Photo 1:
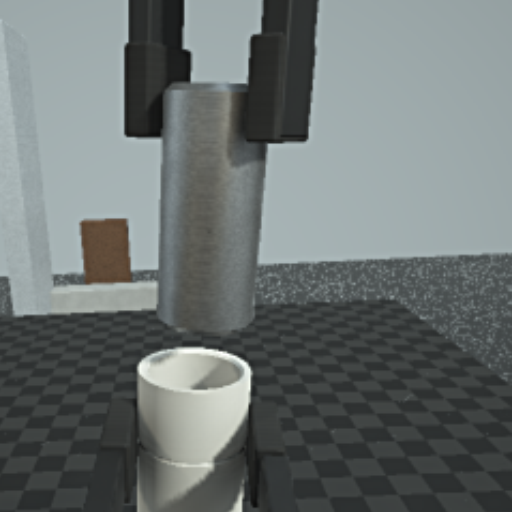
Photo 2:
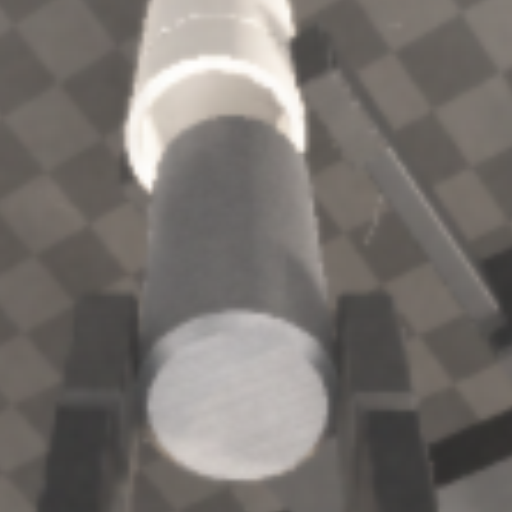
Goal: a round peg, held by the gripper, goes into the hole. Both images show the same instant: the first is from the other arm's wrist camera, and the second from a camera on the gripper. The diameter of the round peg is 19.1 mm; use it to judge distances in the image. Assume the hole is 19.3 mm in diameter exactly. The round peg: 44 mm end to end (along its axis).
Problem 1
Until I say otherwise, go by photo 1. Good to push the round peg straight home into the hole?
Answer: Not yet. Shift the round peg 1.6 mm left and 1.4 mm farther from the camera. Then slide it straight in.
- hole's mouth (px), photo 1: (194, 368)
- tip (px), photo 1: (204, 321)
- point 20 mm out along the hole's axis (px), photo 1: (198, 274)
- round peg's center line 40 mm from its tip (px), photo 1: (216, 109)
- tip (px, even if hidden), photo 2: (230, 180)
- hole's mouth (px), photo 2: (215, 139)
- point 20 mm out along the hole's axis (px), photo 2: (212, 215)
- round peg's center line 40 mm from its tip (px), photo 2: (236, 381)
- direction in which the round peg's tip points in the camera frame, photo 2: [0.03, -0.40, 0.92]
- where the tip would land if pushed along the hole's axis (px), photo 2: (231, 141)
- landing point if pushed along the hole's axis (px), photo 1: (202, 371)

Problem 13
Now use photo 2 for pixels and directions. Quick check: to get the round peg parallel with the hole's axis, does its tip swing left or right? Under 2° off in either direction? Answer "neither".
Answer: neither

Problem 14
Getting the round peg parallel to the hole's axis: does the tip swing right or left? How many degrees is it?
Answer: right, 0.9°
